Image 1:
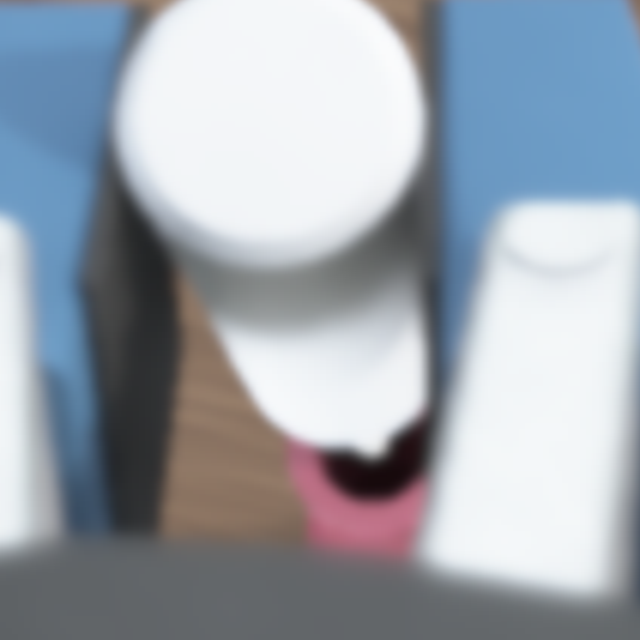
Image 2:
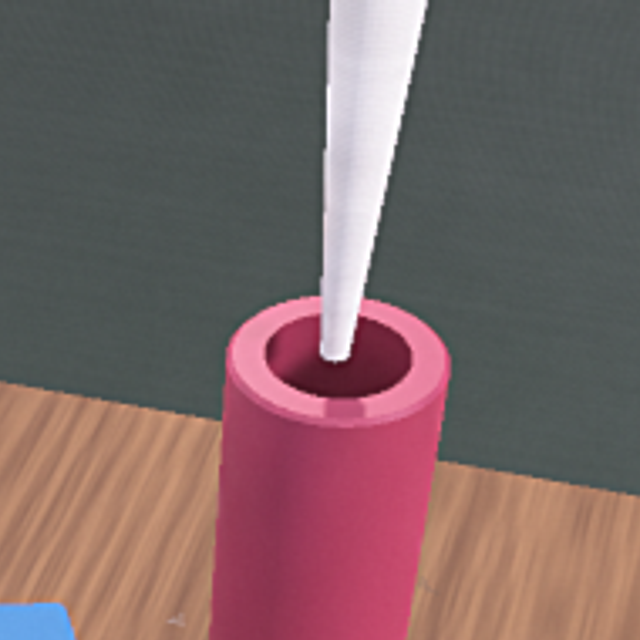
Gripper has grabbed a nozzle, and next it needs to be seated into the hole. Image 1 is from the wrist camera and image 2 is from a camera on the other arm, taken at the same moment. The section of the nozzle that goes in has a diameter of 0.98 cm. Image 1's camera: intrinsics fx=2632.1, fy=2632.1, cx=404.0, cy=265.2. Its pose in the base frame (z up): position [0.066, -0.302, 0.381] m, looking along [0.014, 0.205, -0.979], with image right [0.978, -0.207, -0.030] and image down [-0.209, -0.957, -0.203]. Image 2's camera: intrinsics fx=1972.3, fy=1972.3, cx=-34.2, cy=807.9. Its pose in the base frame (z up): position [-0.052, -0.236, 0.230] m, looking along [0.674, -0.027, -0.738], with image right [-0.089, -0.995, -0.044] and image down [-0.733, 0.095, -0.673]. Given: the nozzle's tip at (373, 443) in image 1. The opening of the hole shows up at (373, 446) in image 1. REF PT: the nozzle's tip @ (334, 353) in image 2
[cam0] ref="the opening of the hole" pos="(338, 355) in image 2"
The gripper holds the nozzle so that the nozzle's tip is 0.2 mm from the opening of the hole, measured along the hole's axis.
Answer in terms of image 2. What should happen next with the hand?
It's lined up and straight, so slide it straight in.

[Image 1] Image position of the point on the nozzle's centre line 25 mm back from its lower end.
(360, 403)

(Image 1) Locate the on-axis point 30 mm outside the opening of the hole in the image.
(357, 394)

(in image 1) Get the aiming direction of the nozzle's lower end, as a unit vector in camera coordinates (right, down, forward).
[0.03, 0.19, 0.98]

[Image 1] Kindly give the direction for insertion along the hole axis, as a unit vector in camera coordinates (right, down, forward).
[0.03, 0.20, 0.98]

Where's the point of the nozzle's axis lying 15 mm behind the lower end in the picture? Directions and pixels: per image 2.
(358, 158)

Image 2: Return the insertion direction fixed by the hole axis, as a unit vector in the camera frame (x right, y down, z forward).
[0.04, 0.67, 0.74]

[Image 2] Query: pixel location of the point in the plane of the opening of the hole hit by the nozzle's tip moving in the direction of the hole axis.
(334, 355)

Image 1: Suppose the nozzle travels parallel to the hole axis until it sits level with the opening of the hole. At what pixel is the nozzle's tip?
(373, 443)
